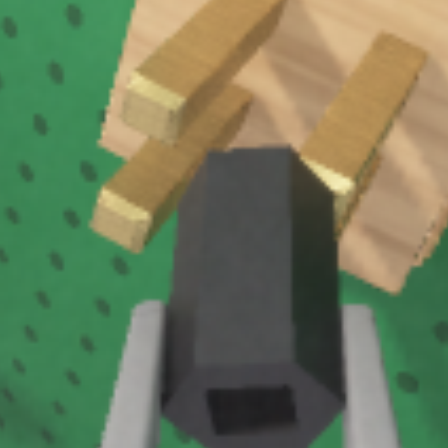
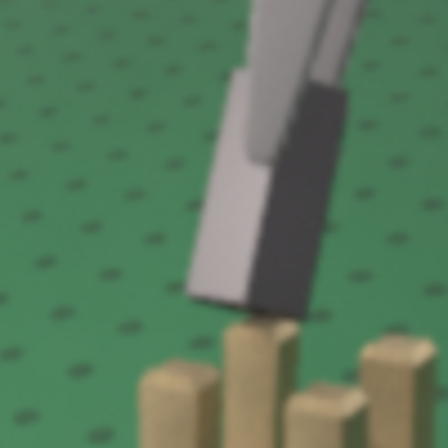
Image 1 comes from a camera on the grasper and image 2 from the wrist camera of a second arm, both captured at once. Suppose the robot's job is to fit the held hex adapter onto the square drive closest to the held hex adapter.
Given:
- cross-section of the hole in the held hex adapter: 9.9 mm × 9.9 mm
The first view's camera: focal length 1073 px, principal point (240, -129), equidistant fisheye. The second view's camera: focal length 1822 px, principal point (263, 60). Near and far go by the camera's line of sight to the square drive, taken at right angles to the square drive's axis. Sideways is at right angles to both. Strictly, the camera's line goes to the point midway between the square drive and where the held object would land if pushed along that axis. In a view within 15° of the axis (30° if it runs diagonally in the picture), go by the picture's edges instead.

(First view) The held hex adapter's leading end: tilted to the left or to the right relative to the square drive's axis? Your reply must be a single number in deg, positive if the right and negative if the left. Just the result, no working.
-23

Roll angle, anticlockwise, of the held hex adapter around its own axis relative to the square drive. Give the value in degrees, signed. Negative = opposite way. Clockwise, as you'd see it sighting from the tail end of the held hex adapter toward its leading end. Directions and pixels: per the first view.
21

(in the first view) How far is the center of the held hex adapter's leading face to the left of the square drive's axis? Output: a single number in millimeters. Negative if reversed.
7
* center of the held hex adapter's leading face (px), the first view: (255, 195)
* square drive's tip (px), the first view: (311, 198)
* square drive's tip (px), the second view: (261, 322)
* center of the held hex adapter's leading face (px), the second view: (246, 310)
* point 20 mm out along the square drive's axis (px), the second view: (262, 202)
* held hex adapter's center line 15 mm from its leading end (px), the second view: (266, 218)
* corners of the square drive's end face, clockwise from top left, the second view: (229, 325), (251, 313), (294, 319), (272, 332)
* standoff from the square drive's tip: 4 mm
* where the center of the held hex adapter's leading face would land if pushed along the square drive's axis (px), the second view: (246, 334)
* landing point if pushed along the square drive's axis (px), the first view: (266, 181)
